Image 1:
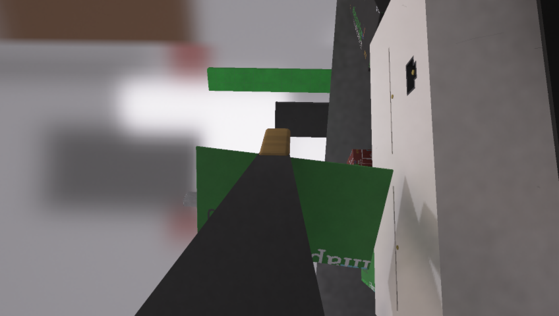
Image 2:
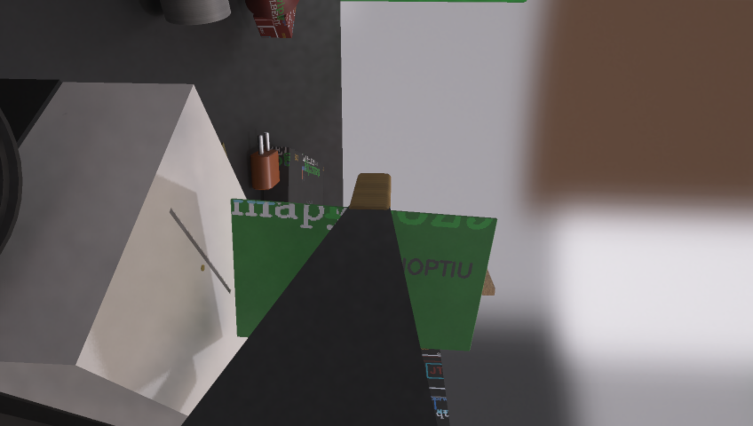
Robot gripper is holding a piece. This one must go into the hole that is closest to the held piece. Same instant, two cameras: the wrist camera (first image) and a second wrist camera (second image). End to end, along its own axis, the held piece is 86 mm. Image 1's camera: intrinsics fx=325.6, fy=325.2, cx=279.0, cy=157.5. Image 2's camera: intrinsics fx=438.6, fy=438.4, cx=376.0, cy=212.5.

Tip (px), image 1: [380, 223]
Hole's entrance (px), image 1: [395, 246]
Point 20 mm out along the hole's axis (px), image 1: [350, 245]
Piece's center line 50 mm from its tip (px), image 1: [272, 208]
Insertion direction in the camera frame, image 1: [1.00, 0.02, -0.03]
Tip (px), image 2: [234, 272]
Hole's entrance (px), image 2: [205, 257]
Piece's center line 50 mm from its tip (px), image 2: [380, 282]
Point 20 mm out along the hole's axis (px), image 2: [266, 259]
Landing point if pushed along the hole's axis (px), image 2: [215, 271]
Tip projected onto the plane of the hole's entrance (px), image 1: [394, 223]
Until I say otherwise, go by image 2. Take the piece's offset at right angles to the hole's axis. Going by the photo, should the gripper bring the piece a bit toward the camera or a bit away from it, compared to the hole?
A bit toward the camera, 9 mm.
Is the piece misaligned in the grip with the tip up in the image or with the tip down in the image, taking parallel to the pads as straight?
Up
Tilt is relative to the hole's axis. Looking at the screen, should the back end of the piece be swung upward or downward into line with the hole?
upward
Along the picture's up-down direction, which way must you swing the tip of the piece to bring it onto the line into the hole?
Downward
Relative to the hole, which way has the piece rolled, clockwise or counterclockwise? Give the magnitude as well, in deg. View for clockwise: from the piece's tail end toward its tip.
Clockwise, 33°
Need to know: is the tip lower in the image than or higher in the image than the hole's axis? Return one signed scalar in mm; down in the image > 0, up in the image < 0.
5
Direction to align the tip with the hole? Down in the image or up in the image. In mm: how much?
Up, 5 mm
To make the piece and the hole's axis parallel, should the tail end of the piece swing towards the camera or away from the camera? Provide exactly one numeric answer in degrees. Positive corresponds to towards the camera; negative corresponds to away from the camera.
5
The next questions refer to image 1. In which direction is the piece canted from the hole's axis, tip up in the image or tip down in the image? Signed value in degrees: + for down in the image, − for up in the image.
6
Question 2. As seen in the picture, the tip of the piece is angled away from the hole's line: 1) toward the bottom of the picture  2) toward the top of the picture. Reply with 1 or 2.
1
